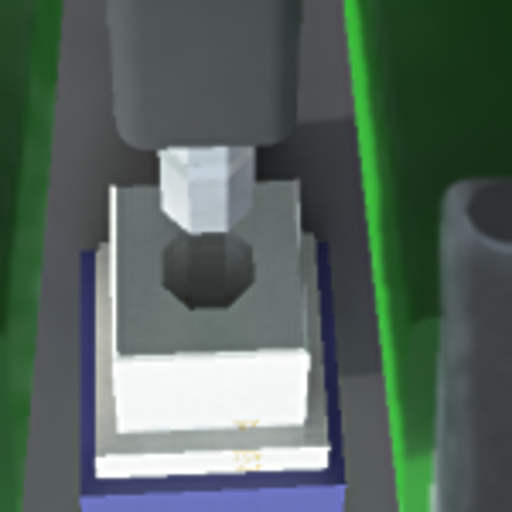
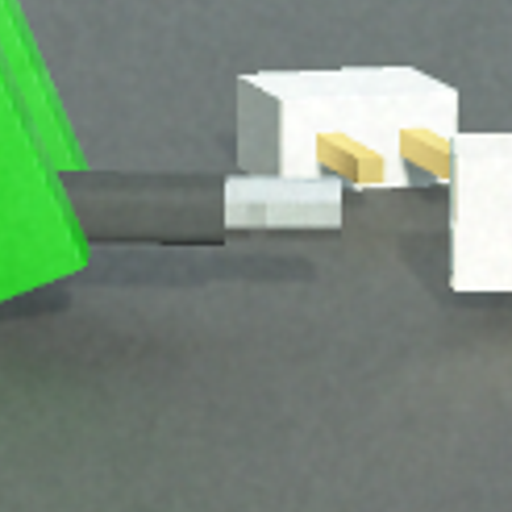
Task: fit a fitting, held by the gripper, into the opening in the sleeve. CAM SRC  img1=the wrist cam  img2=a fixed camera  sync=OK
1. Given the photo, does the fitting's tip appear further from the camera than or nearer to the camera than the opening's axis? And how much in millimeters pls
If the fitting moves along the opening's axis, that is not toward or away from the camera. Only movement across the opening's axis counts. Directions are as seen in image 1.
0.2 mm nearer

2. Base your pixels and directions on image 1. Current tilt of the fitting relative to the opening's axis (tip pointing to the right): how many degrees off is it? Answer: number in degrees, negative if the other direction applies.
0

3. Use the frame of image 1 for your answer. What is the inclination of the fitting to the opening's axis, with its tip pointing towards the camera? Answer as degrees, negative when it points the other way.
0
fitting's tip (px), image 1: (207, 193)
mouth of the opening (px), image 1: (207, 266)
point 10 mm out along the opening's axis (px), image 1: (207, 210)
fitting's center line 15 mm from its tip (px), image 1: (205, 96)
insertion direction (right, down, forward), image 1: [-0.02, 0.63, 0.78]
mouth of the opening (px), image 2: (451, 211)
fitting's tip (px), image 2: (341, 208)
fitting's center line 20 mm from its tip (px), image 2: (174, 208)
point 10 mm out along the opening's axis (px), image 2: (367, 210)
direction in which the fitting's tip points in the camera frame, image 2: [1.00, 0.01, -0.04]
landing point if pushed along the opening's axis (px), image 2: (451, 209)
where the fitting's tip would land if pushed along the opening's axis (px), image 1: (207, 268)
